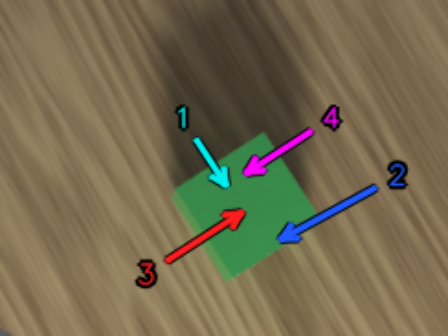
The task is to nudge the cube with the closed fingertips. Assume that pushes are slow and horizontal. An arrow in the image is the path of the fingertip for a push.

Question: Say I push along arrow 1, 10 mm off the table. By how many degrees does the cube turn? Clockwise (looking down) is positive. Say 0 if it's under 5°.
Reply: 0

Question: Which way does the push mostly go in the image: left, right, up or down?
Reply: down
